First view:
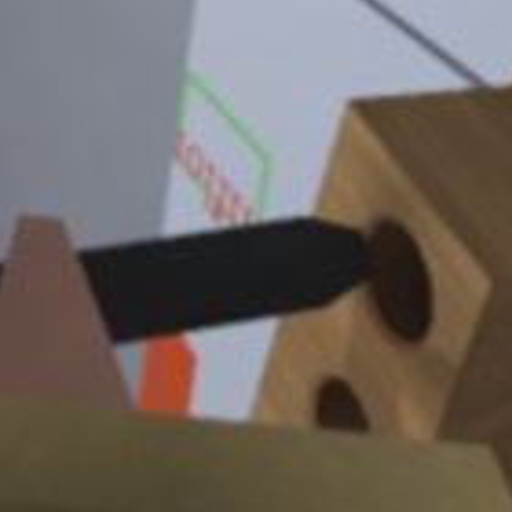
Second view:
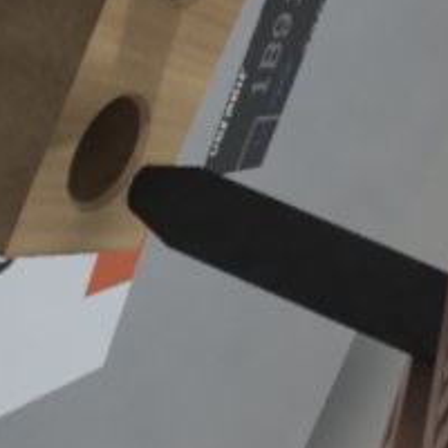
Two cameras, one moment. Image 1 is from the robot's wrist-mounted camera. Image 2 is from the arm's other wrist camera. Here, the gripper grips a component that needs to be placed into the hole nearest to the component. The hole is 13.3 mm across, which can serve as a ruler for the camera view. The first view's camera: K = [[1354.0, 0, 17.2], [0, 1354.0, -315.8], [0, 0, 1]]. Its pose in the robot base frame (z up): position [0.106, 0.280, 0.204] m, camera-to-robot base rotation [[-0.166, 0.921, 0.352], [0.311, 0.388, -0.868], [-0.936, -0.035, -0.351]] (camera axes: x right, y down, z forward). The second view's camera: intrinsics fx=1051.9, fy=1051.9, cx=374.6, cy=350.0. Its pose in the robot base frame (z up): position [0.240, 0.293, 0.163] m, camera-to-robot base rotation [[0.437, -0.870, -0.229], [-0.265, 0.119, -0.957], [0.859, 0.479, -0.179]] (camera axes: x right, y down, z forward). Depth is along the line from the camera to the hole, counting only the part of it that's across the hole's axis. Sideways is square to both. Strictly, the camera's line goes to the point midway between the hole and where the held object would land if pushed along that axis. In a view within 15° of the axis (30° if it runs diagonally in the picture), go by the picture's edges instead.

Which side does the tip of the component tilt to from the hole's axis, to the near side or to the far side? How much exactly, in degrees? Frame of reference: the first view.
5° to the near side
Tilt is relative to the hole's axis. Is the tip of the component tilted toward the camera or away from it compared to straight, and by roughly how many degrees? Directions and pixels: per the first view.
Toward the camera, 5°
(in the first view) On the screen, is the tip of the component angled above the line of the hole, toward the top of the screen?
Yes
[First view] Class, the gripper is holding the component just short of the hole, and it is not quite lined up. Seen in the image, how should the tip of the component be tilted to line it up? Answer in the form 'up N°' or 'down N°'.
down 2°
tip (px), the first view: x=359, y=253
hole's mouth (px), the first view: x=392, y=281
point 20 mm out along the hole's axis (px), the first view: x=242, y=303
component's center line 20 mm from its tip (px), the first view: x=202, y=279
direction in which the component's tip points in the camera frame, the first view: [0.96, -0.03, 0.29]
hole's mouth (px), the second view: x=110, y=153
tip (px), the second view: x=140, y=187
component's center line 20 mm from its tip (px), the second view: x=293, y=254
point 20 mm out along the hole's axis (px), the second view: x=257, y=234
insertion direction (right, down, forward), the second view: [-0.86, -0.48, 0.18]
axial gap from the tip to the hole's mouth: 3.7 mm
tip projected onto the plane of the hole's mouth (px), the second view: x=114, y=173
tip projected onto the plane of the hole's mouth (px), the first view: x=386, y=250
